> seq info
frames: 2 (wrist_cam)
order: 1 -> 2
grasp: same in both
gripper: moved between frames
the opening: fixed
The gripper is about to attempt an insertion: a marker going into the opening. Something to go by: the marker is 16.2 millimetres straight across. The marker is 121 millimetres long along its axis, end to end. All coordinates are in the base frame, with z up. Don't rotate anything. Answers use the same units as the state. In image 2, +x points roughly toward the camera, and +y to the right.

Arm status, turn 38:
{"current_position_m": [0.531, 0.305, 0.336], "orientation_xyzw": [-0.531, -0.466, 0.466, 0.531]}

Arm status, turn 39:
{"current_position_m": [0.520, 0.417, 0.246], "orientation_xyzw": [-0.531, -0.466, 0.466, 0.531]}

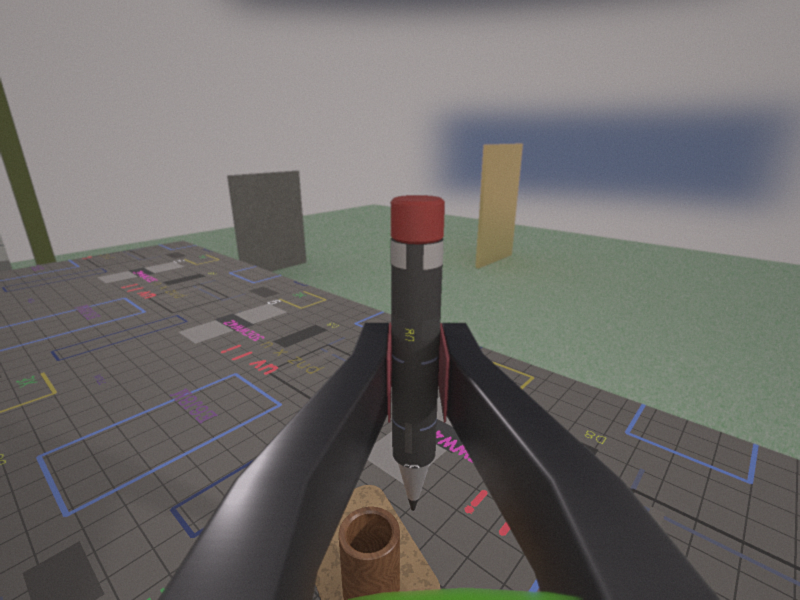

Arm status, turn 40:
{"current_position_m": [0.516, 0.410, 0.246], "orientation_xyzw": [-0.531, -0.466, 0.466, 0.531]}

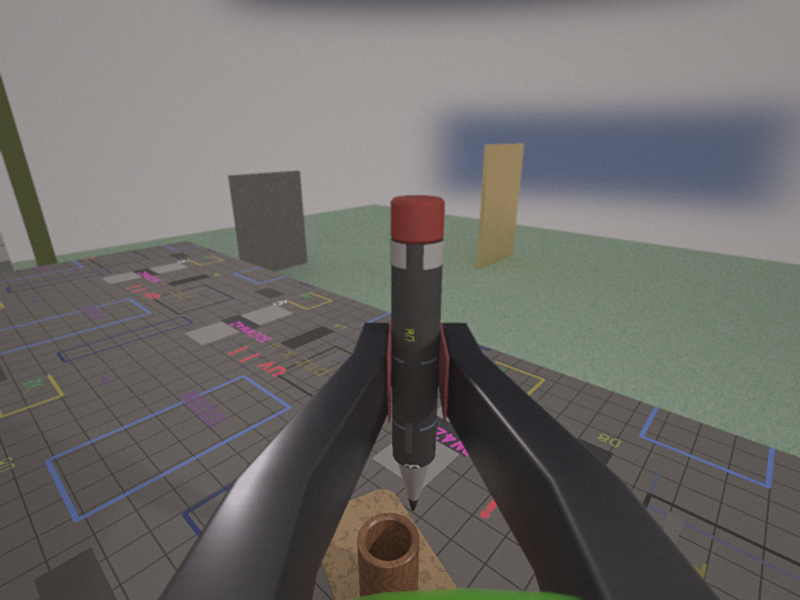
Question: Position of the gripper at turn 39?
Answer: [0.520, 0.417, 0.246]
